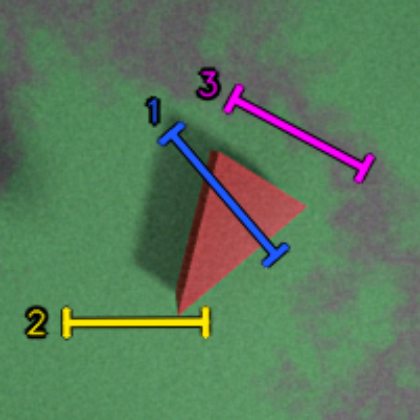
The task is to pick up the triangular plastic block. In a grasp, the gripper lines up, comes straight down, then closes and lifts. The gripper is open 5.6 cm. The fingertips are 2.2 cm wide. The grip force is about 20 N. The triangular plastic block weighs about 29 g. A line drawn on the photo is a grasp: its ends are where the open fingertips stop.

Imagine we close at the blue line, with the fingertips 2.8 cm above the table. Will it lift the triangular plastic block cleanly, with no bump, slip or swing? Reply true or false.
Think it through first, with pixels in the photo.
Open fingertips: [171, 133] and [275, 255]
Way in: clear.
The fingers overlap it by 0.4 cm from their tips.
Width at the pads: 3.4 cm
Once gripped, the pads press on it head-on.
Weight: about 29 g
Center of mass: [228, 220], 0.6 cm horizontally from the middle of where it's gripped
The pads can hold that.
Answer: true
